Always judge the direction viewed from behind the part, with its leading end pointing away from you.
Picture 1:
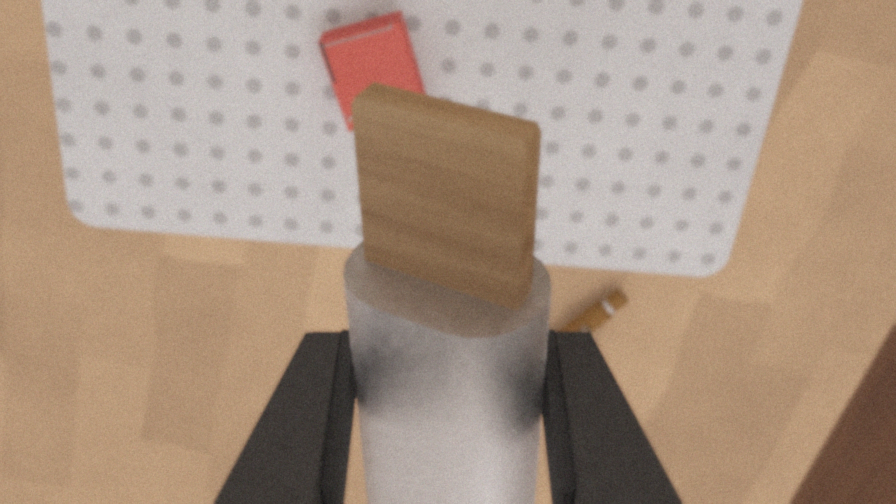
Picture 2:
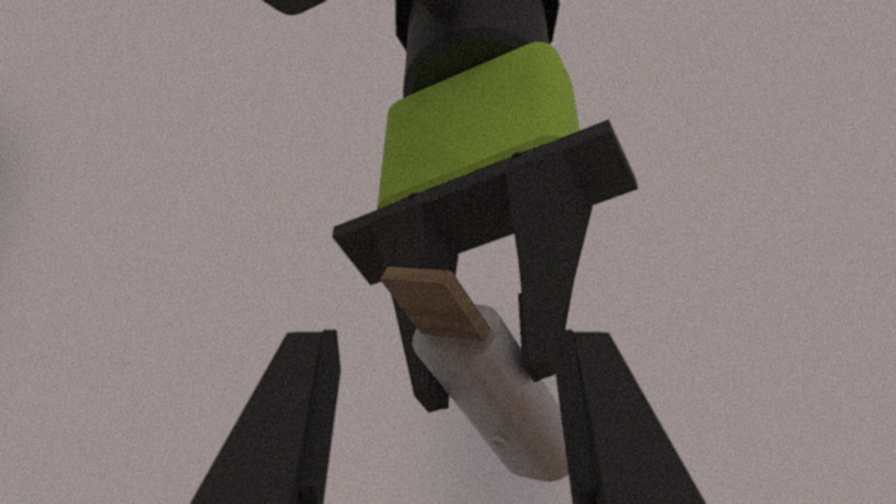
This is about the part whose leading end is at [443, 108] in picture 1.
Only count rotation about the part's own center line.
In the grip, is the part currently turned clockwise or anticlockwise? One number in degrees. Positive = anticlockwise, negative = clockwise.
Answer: 28
